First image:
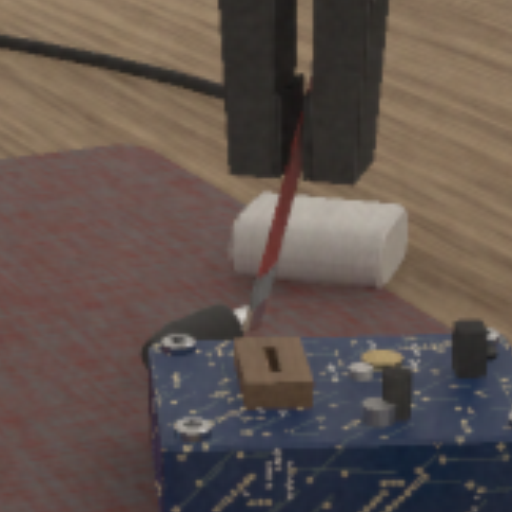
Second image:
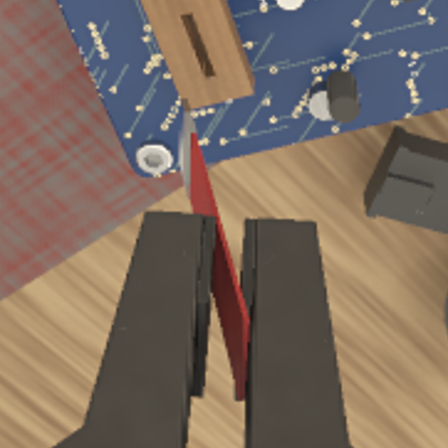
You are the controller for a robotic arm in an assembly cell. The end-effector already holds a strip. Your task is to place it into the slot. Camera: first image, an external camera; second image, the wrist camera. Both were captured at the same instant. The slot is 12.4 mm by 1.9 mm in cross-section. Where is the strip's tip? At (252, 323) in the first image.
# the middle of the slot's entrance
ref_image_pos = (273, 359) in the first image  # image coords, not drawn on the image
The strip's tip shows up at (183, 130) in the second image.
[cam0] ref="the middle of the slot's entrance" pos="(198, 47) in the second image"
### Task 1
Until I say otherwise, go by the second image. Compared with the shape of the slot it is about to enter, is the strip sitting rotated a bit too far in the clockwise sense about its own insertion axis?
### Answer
Yes
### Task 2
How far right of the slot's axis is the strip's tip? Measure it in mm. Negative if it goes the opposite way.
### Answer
0
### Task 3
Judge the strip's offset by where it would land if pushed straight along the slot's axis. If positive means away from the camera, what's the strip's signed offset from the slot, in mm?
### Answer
+10 mm
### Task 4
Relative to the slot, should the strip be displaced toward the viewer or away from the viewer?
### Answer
Toward the viewer
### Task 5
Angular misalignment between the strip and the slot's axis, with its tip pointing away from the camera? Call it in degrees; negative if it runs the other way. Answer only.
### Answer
+6
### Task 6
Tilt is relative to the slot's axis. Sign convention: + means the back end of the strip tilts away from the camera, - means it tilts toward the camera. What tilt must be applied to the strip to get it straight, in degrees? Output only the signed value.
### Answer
+6
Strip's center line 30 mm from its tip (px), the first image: (296, 161)
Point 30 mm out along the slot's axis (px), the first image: (274, 198)
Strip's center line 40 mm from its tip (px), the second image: (230, 310)
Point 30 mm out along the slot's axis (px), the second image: (180, 162)
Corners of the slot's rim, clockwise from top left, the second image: (180, 16), (191, 14), (215, 76), (204, 79)
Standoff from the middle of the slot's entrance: 10 mm
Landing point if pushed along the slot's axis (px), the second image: (188, 94)
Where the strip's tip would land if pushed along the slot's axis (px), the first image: (252, 376)
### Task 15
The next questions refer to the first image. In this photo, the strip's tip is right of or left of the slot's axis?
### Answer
Left
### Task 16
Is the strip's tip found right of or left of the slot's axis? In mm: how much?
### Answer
Left, 4 mm
